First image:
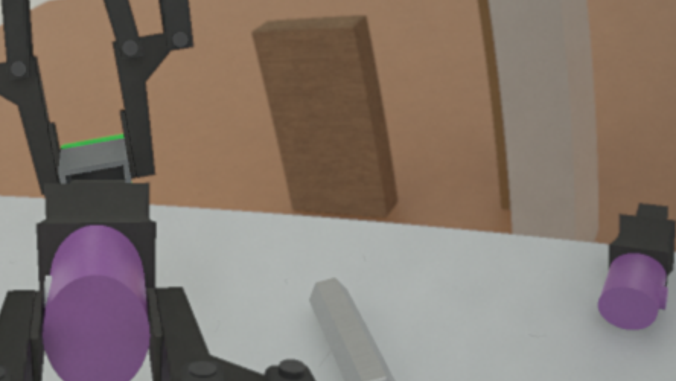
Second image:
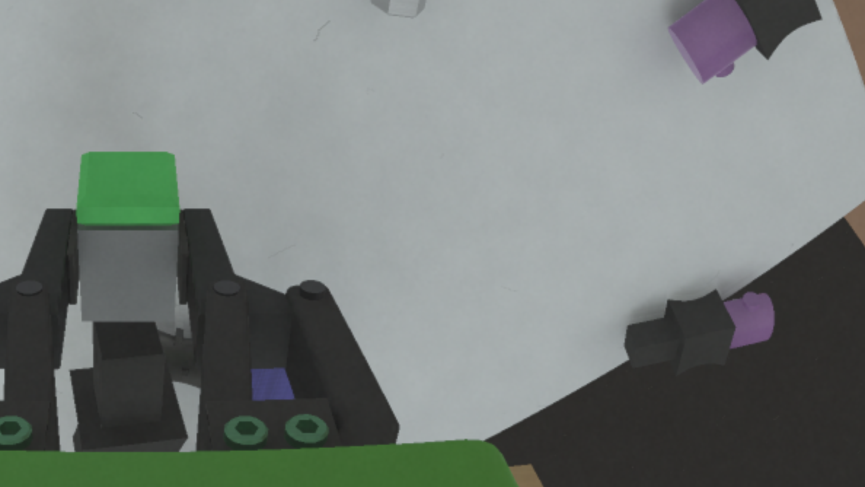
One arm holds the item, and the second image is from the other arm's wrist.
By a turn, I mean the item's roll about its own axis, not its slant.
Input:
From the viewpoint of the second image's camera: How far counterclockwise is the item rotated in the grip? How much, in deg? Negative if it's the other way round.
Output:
0

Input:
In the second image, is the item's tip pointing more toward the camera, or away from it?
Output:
Toward
